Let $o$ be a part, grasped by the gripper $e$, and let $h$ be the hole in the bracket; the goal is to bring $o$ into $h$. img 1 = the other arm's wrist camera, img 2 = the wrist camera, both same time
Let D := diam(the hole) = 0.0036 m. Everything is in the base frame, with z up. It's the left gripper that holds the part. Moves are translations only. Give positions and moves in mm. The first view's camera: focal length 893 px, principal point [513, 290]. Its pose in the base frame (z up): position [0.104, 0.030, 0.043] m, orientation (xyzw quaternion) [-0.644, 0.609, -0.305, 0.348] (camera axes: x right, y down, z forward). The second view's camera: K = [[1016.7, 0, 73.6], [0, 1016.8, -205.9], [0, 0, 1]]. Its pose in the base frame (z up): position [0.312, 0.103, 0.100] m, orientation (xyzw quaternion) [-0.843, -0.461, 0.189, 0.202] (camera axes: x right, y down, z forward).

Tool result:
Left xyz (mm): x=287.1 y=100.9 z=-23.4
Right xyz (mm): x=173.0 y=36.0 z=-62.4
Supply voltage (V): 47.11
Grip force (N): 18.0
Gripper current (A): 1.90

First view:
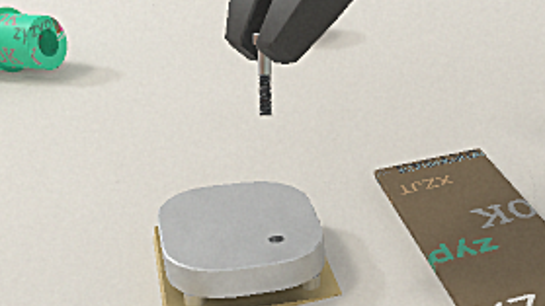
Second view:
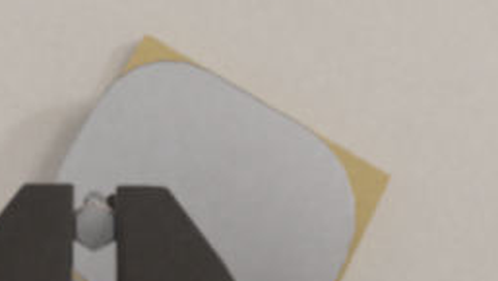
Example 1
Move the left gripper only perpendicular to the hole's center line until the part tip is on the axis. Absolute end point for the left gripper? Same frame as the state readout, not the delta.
x=284.5 y=100.1 z=-23.4
